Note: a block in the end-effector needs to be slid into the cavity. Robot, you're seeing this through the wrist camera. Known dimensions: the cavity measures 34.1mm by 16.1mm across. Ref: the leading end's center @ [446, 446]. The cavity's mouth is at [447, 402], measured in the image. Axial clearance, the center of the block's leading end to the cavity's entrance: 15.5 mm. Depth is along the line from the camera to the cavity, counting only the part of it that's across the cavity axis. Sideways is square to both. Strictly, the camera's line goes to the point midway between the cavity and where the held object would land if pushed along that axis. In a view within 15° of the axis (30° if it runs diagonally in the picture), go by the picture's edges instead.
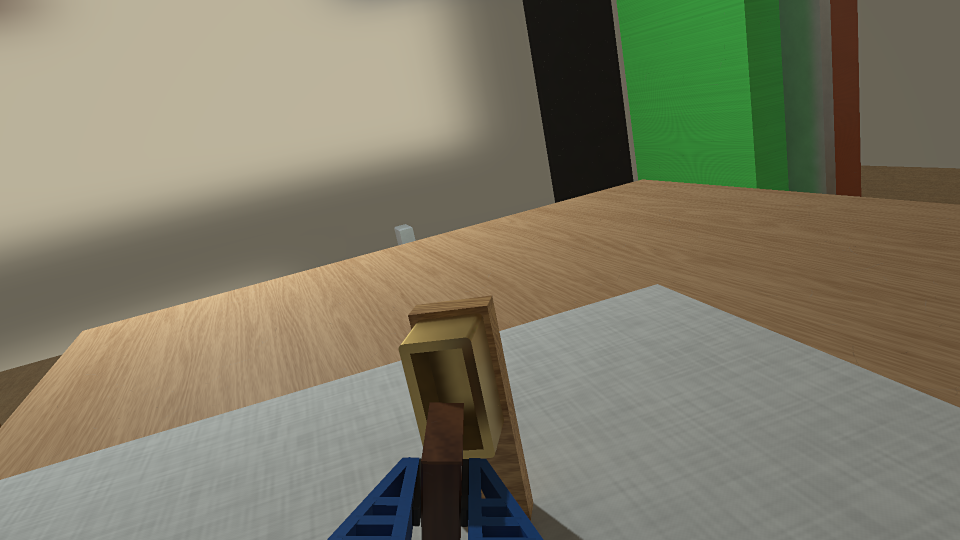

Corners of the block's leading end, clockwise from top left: [431, 403], [462, 403], [460, 486], [431, 486]
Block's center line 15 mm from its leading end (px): [443, 478]
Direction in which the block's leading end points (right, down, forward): [-0.02, -0.28, 0.96]
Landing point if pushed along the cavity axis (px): [458, 416]
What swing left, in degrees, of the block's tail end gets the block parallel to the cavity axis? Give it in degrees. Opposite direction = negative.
+9
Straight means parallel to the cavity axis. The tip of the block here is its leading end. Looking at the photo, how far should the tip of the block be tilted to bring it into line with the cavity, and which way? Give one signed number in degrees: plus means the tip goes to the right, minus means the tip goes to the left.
9°
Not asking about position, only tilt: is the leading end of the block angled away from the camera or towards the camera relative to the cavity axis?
Away
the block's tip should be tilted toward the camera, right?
yes
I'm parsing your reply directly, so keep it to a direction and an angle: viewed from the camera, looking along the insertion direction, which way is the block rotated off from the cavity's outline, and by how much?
clockwise 12°
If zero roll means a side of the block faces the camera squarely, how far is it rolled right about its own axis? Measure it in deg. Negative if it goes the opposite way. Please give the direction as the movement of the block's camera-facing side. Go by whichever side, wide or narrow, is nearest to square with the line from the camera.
-4
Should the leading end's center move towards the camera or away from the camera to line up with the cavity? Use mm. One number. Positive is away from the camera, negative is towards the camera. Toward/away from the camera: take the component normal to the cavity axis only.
-3.2
